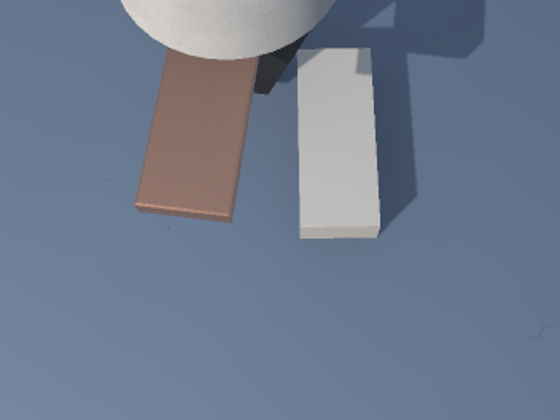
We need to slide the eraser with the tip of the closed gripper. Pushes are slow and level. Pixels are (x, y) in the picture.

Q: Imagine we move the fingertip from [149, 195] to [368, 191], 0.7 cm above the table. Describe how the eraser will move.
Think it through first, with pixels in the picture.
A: In the picture, it goes mostly right.
The center of mass is at [336, 141].
The push's line passes below the center of mass.
Pushing right, below the center of mass, turns it counterclockwise.
Answer: It slides, and turns counterclockwise by about 45° (seen from above).
